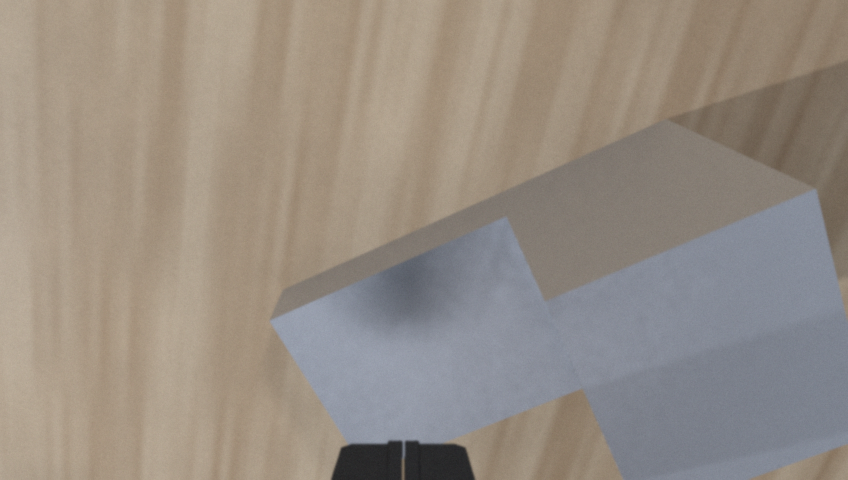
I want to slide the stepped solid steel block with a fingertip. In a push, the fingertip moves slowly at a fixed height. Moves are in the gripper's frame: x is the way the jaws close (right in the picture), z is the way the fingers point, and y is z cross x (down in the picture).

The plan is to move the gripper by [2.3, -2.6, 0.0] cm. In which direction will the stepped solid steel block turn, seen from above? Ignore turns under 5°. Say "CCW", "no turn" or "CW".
CW
